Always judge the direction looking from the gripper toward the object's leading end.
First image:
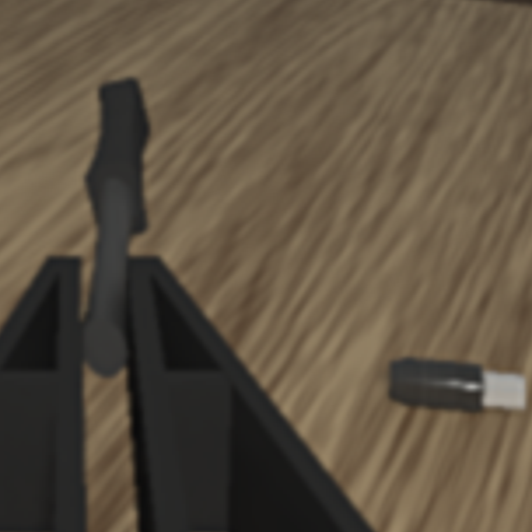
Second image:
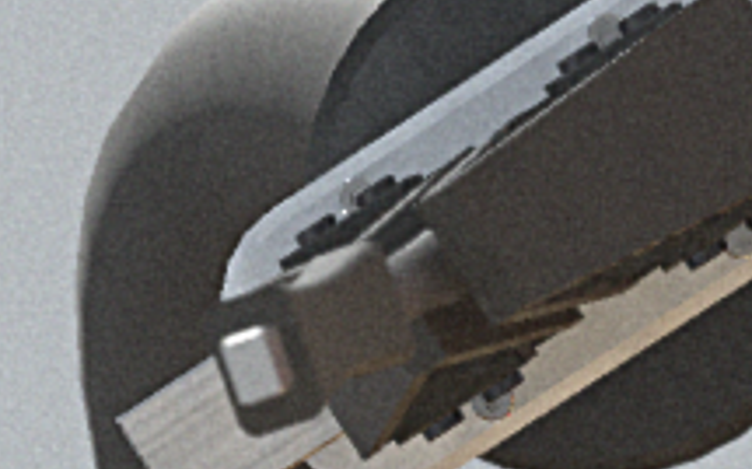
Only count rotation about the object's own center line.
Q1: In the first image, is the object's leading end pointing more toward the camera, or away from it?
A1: Away
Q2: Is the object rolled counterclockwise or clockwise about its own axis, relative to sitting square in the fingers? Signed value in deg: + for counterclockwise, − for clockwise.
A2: 14
